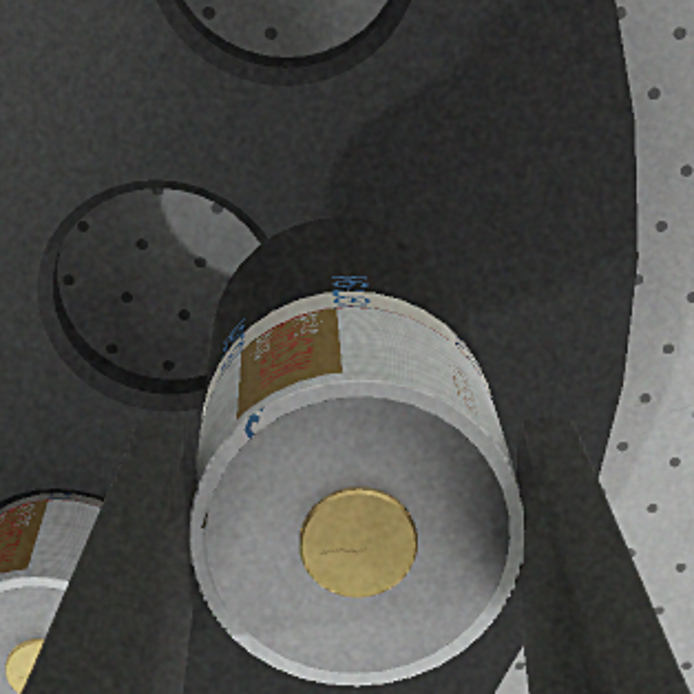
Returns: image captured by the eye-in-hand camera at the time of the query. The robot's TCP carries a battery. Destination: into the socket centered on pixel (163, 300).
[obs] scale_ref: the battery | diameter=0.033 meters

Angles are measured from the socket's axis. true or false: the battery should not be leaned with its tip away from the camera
true
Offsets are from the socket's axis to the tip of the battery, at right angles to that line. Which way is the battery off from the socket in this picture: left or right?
right
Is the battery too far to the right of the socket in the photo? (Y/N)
Y
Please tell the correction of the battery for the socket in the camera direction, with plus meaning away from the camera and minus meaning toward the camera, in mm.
+13.0 mm
